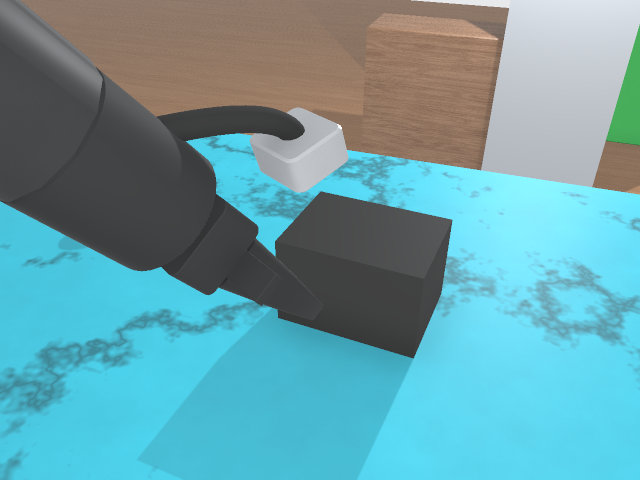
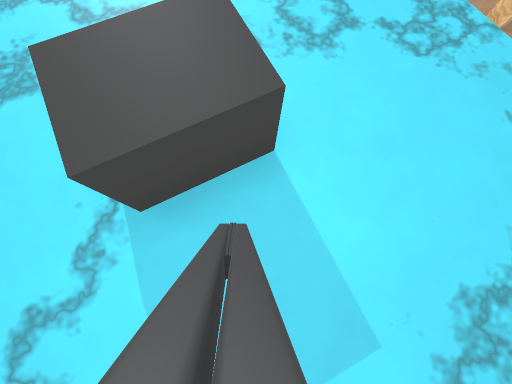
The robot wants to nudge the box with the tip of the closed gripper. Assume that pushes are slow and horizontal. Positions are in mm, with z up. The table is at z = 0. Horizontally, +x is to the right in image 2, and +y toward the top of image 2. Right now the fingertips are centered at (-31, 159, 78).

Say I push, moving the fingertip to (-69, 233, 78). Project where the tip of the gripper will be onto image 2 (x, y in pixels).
(171, 102)

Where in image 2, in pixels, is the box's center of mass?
(175, 108)

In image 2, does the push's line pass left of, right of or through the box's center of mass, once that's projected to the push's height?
Through it

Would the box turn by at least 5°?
No.

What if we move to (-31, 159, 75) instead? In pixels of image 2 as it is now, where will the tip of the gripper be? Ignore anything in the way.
(234, 234)

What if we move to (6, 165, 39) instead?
(295, 230)
